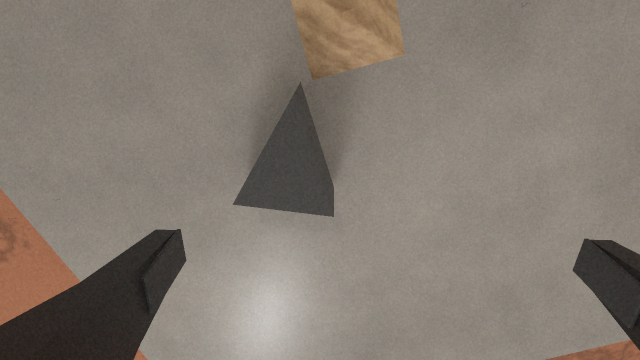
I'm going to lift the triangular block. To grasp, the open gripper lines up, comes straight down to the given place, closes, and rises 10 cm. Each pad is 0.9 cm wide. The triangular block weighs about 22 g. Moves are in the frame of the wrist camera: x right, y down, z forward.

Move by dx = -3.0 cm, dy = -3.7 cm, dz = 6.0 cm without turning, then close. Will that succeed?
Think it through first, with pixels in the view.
Open fingertips: [168, 129] and [394, 132]
Their height above the table: 0.7 cm
Way in: clear.
The fingers overlap it by 2.1 cm from their tips.
Width at the pads: 2.1 cm
Once gripped, the pads press on it about 25° from head-on.
Weight: about 22 g
Center of mass: [290, 161], 1.1 cm horizontally from the middle of where it's gripped
The pads can hold that.
Answer: Yes

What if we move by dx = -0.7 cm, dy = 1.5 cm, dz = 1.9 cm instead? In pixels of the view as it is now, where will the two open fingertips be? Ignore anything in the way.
[186, 285] and [507, 294]

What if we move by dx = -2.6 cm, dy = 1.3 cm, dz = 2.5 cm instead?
[132, 271] and [432, 278]
